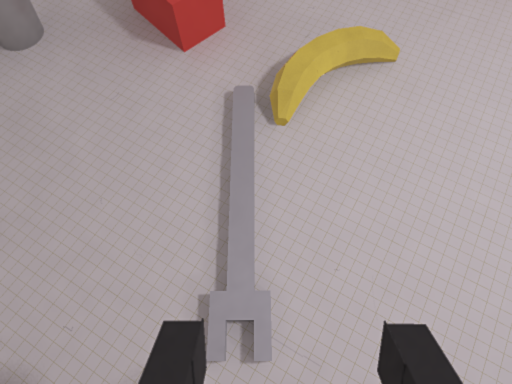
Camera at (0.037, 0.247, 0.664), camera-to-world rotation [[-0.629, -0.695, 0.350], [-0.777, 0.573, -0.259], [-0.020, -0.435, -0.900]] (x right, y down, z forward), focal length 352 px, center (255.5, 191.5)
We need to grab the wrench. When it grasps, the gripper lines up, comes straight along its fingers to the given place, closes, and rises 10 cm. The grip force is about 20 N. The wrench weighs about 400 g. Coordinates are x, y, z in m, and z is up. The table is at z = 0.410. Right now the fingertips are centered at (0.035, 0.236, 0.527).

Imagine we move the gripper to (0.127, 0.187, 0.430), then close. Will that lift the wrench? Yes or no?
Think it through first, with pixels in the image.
Open fingertips: (207, 198) and (291, 198)
Their height above the table: 0.020 m
Way in: clear.
Between the pads: nothing. They close 0.002 m to the side of it.
Answer: No

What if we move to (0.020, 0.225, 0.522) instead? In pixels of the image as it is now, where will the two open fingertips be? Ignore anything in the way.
(255, 358) and (427, 360)

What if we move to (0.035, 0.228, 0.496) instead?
(229, 335) and (371, 337)

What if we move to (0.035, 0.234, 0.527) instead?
(209, 340) and (383, 343)

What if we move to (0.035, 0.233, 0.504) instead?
(219, 341) and (368, 343)

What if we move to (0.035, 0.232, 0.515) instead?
(218, 338) and (377, 340)
